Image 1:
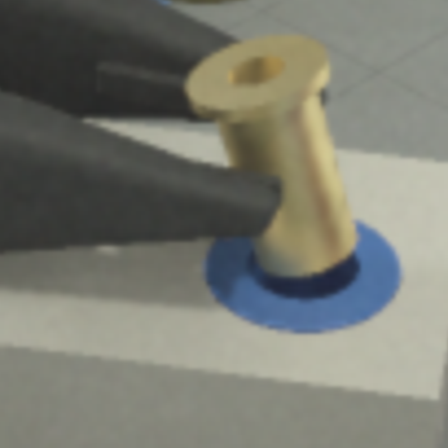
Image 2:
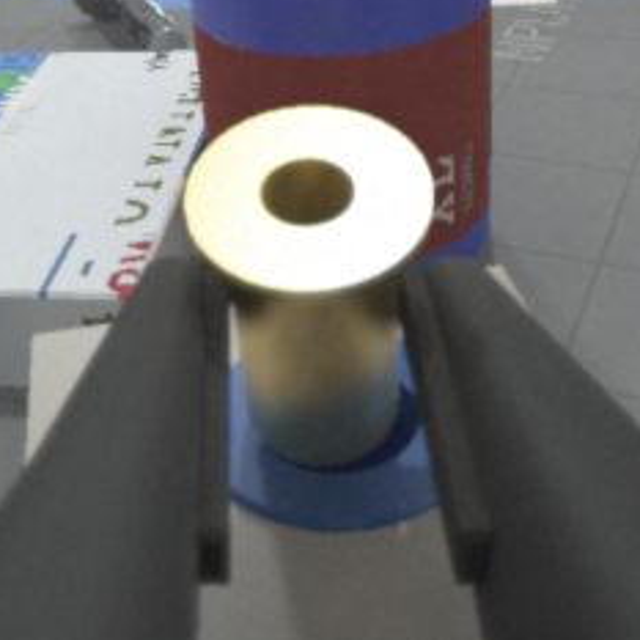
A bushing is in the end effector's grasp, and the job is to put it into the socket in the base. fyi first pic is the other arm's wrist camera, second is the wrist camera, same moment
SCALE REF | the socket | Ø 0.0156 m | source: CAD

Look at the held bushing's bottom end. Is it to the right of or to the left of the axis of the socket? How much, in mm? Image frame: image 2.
Left, 1.4 mm

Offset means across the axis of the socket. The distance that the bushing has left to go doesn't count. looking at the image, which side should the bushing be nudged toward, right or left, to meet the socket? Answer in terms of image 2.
right

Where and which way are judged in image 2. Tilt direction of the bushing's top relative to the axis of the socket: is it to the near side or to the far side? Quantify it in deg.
Near side, 17°

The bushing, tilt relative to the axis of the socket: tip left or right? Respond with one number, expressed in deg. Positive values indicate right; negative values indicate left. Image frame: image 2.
0
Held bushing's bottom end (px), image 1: (307,246)
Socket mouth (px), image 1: (303,264)
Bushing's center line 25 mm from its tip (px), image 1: (263,92)
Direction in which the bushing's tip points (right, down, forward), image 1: [0.21, 0.86, 0.47]
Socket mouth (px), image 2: (337,414)
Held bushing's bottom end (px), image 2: (321,397)
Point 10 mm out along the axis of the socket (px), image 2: (332,329)
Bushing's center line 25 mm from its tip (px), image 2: (309,220)
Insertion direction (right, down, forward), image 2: [0.09, 0.90, 0.43]
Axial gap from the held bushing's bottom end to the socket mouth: 2.2 mm
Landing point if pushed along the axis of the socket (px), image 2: (323,415)
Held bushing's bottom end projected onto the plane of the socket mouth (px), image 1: (306,259)

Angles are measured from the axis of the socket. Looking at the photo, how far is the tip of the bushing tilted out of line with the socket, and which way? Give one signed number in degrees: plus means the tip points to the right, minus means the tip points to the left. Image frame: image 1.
16°
